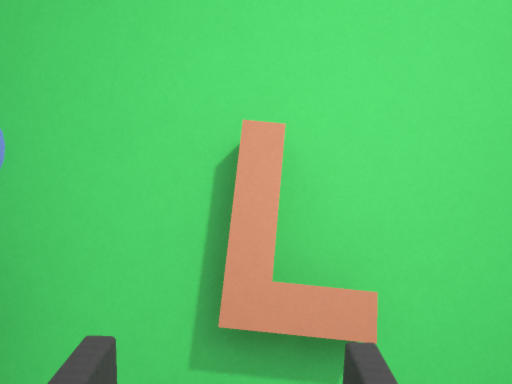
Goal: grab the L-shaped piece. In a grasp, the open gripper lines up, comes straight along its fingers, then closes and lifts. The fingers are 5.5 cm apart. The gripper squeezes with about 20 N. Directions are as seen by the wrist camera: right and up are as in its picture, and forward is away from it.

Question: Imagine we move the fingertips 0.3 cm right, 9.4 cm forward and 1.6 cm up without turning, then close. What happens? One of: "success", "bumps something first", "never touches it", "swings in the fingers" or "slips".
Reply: success
